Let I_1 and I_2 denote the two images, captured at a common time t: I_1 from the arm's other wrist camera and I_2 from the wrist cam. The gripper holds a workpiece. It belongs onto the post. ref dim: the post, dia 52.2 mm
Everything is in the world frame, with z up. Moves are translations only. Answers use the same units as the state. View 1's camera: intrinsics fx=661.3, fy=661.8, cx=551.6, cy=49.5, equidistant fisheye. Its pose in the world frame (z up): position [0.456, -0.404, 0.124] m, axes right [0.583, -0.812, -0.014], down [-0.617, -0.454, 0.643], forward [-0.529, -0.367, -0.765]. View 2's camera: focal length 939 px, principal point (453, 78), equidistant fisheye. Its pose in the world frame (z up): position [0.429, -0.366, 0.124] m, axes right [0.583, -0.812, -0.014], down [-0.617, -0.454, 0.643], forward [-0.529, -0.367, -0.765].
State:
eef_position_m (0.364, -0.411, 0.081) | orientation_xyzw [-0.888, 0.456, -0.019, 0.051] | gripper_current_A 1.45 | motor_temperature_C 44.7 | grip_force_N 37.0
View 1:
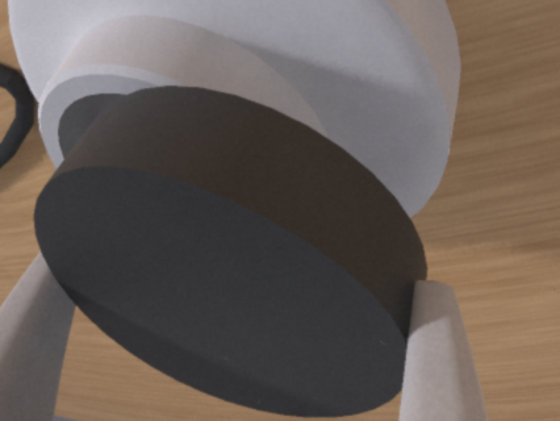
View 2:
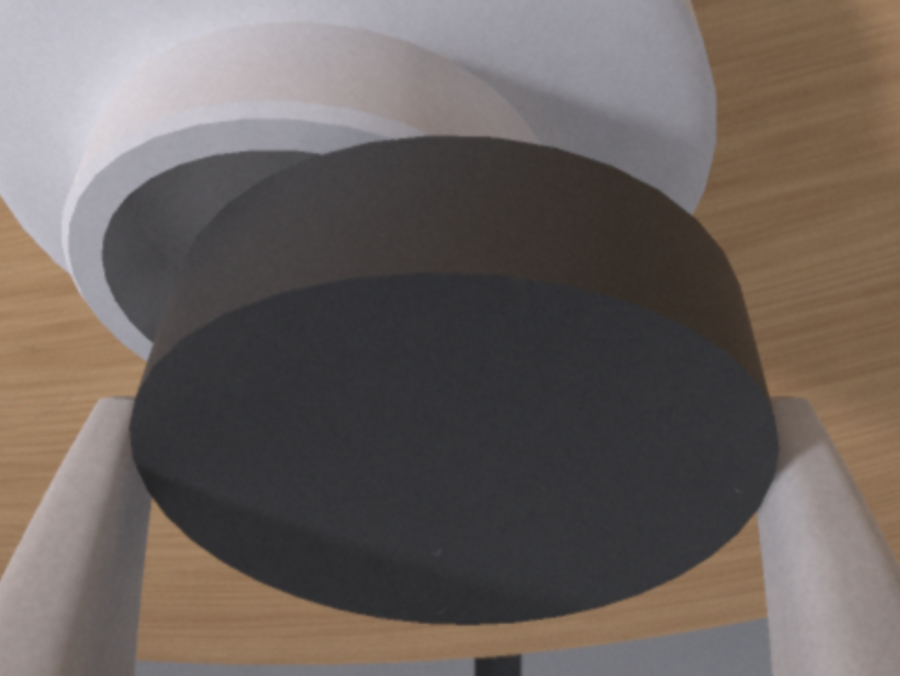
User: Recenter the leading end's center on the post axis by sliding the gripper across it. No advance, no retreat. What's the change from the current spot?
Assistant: (-0.007, 0.014, 0.000)
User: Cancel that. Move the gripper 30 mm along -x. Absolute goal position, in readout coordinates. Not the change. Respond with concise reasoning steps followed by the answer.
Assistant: Now at (0.364, -0.411, 0.081)
Move by (-0.030, 0.000, 0.000)
x: 0.364 - 0.030 = 0.334
y: -0.411 + 0.000 = -0.411
z: 0.081 + 0.000 = 0.081
=> (0.334, -0.411, 0.081)
